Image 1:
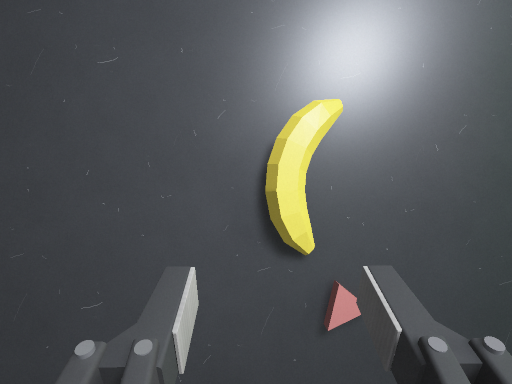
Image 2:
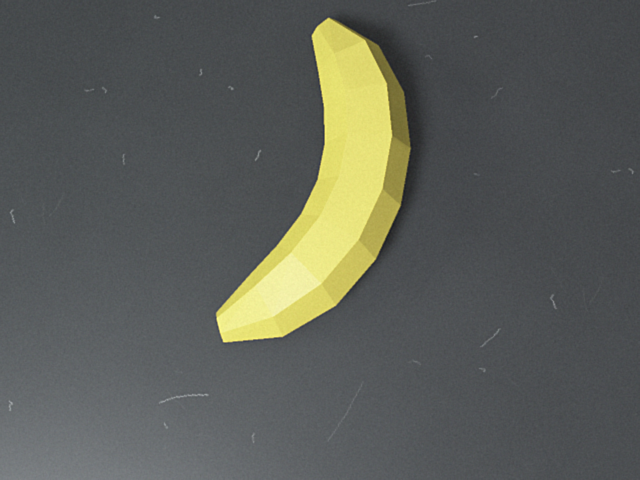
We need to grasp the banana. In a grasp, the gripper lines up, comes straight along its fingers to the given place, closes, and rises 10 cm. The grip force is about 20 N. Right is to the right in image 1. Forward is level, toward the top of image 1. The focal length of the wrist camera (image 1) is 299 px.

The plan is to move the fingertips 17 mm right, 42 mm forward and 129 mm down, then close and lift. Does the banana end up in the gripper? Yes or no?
Yes
